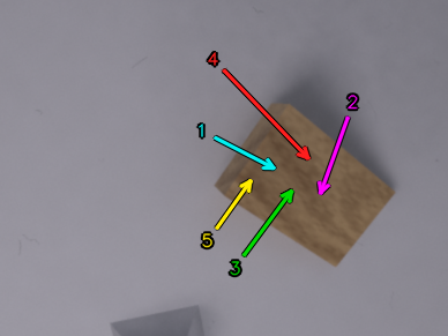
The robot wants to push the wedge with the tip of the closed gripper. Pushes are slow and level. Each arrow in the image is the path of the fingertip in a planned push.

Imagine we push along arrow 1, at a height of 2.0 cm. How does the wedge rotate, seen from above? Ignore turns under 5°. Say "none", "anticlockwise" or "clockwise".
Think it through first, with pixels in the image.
The push goes from [215, 137] to [273, 168].
In the image, it goes mostly right.
The center of mass is at [292, 179]. Projected to the push's height, it's at [297, 181].
The push's line passes through the center of mass.
Pushing right, through the center of mass, slides it with almost no turn.
Answer: none
